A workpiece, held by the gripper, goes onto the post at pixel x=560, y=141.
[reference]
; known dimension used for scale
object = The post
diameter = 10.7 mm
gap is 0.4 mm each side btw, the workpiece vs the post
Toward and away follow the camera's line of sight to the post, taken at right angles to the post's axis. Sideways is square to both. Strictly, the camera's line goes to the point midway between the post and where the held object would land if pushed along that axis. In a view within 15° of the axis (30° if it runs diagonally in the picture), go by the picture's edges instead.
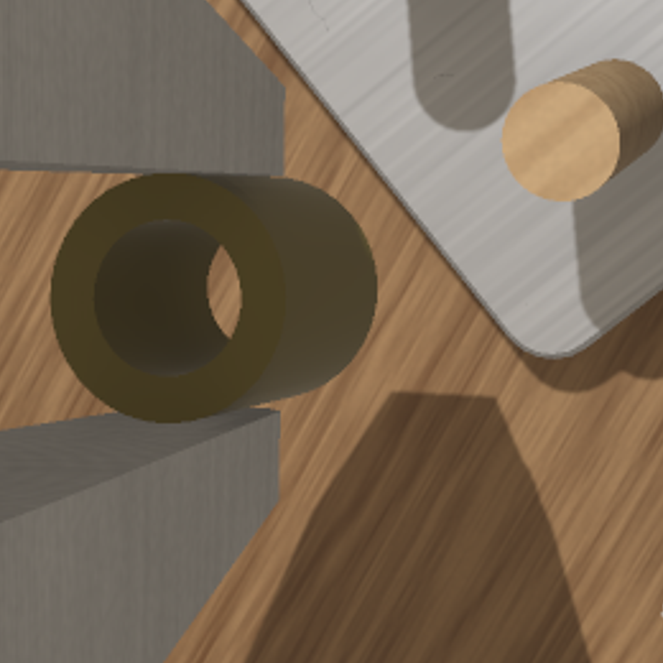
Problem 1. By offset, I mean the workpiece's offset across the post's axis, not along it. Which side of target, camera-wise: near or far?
Far.
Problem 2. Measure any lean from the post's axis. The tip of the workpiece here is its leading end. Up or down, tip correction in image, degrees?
Up 9°
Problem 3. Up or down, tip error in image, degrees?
Down 9°
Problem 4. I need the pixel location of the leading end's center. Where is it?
(272, 287)
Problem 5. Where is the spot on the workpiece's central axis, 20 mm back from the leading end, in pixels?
(168, 297)
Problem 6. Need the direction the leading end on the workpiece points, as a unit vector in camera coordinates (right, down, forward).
[0.16, 0.01, 0.99]
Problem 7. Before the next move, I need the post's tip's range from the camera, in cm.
18.2 cm
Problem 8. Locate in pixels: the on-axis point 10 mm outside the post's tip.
(538, 154)
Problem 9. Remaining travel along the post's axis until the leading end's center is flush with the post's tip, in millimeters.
Unclear from nearly end-on: roughly 8 to 28 mm. A look from the side would help.
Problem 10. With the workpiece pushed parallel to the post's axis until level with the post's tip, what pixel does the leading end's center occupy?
(325, 258)
